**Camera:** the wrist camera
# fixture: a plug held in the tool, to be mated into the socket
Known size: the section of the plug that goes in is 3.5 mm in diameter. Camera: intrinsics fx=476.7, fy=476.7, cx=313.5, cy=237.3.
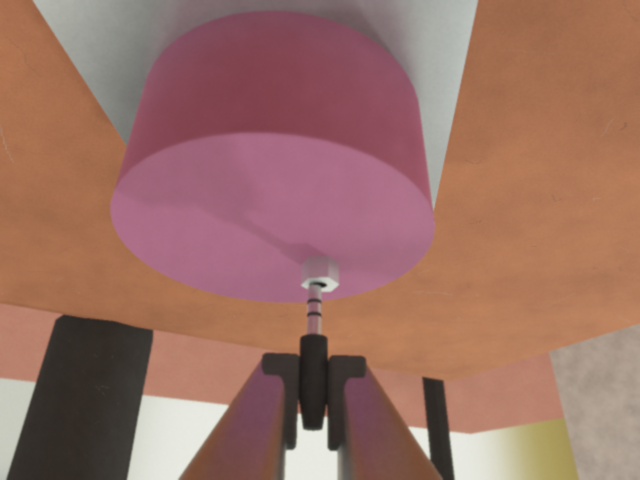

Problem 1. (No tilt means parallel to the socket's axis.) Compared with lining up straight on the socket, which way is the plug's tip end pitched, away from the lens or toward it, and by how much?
Away from the lens, 3°
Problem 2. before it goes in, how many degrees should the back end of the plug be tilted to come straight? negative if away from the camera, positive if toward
-3°
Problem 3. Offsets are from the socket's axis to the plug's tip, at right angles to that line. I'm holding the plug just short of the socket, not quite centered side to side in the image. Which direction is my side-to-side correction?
Rightward.
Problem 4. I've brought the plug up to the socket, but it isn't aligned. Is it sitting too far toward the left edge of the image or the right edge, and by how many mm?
The left edge, 1.4 mm
